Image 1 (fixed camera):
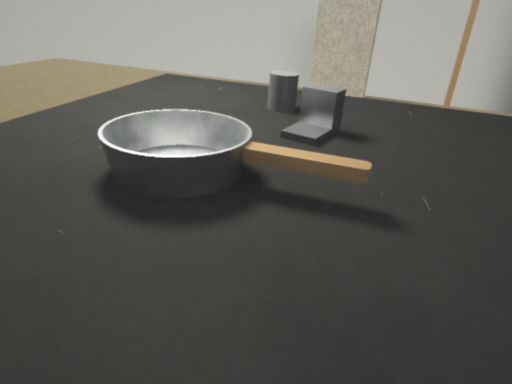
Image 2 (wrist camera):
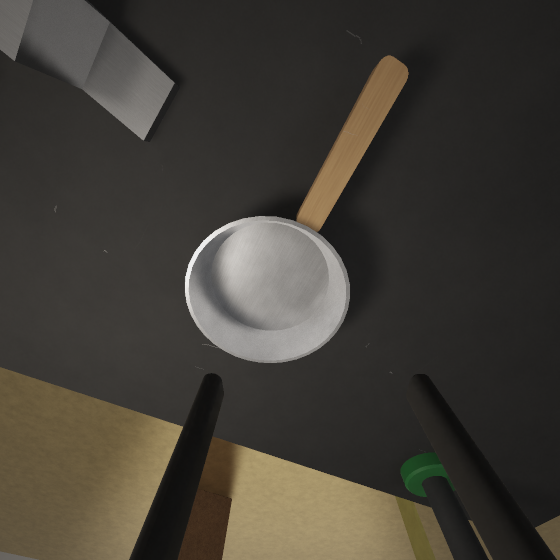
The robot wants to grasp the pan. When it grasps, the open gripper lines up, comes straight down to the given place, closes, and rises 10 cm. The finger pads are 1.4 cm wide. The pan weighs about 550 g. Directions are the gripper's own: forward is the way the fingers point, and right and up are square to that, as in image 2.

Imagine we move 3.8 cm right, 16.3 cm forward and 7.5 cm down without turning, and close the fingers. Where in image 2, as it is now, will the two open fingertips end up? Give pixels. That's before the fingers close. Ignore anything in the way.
(298, 317) and (361, 317)

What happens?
It swings in the fingers, since they grip too far from its center of mass.

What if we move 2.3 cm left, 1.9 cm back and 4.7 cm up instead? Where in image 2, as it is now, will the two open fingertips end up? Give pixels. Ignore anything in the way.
(92, 305) and (381, 303)

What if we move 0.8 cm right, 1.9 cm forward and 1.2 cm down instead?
(252, 370) and (400, 371)
